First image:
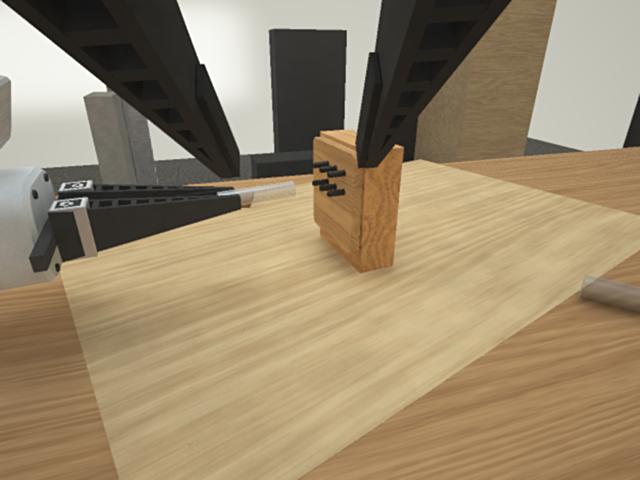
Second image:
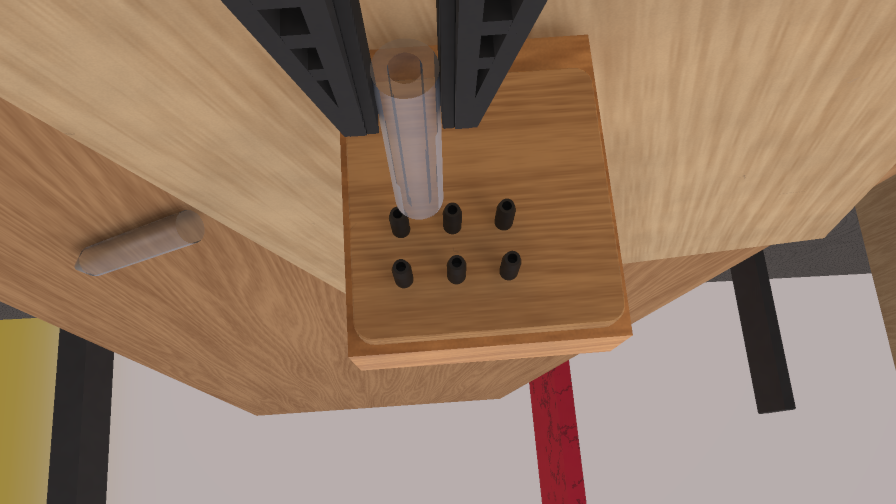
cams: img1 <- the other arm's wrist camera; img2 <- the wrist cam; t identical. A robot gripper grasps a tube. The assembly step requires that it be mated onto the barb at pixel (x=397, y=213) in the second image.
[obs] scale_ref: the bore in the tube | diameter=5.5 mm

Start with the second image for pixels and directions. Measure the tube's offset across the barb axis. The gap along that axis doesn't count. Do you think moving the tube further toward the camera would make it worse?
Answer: Yes
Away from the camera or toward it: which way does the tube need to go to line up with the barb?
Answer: away
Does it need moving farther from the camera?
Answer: Yes.
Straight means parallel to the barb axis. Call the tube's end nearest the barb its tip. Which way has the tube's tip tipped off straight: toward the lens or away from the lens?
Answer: Toward the lens, by 2°.
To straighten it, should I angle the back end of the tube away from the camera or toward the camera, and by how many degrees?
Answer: Toward the camera, 2 degrees
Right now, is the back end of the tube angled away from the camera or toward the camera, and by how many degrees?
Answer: Away from the camera, 2 degrees
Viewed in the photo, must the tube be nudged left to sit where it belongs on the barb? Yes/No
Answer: Yes
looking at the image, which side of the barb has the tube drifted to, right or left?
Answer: right
